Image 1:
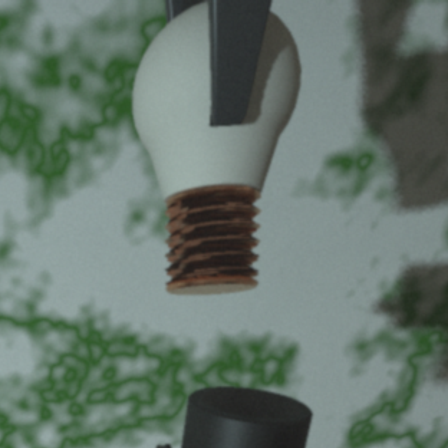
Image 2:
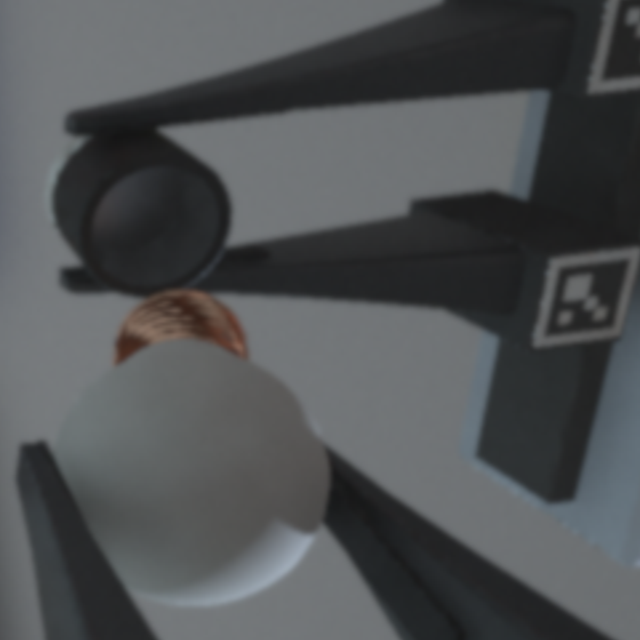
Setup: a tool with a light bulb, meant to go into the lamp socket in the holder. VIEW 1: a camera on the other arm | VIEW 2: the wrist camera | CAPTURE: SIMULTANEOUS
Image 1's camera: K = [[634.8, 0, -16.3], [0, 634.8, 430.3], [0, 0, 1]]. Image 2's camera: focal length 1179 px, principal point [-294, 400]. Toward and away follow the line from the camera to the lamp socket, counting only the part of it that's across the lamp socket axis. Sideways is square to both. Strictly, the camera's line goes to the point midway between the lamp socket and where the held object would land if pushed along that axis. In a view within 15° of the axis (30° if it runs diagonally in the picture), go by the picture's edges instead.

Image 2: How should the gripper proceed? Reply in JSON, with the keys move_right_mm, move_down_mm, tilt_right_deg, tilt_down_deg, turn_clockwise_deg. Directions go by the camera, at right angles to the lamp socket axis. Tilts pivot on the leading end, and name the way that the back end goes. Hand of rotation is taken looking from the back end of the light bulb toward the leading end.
{"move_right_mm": 1.2, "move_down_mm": -10.1, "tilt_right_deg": 15, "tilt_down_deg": -4, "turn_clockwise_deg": 0}
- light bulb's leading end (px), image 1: [210, 290]
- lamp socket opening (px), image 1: [248, 402]
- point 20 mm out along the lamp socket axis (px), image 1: [267, 299]
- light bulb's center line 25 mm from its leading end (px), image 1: [212, 152]
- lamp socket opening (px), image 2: [154, 227]
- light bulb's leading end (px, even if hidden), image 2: [179, 343]
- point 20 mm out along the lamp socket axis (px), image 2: [198, 270]
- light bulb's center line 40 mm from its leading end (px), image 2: [185, 497]
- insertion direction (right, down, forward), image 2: [0.05, -0.42, 0.91]
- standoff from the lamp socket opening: 21 mm
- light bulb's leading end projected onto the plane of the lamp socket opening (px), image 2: [136, 291]
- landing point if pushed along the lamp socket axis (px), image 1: [194, 398]
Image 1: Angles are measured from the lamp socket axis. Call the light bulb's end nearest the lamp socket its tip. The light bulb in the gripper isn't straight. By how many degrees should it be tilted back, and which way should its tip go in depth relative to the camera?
14°, tip away from the camera
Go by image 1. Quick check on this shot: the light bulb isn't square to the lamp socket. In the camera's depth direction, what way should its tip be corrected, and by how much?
Away from the camera, 14°
